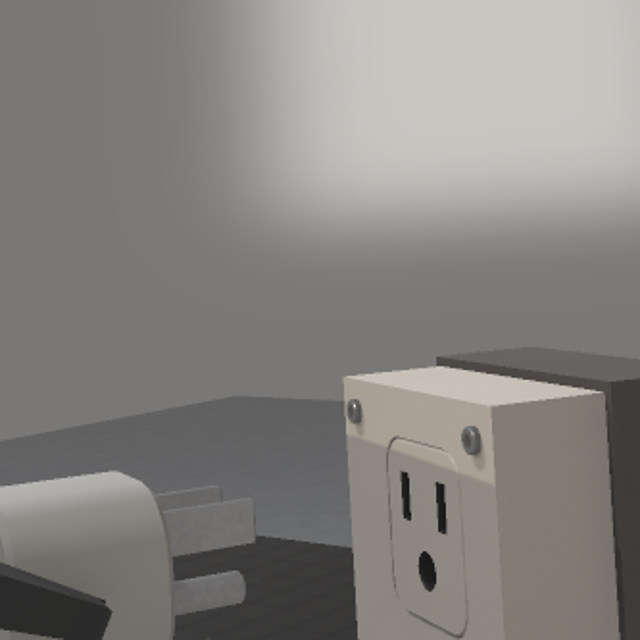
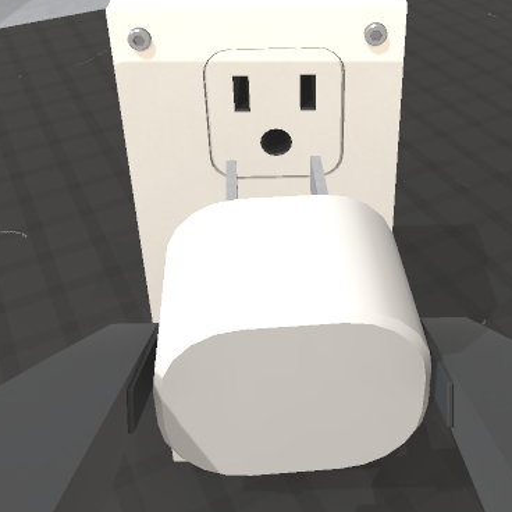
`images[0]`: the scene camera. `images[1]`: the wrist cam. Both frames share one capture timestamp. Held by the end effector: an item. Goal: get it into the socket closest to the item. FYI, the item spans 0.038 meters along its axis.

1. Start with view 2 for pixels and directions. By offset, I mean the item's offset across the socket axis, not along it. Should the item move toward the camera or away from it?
away
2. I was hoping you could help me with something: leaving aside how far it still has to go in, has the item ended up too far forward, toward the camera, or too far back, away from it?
forward
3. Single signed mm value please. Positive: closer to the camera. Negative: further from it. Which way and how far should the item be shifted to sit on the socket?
-3
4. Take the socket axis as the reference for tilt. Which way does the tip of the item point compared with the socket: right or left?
Left
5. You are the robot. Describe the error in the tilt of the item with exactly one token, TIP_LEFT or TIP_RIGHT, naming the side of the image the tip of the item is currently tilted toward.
TIP_LEFT
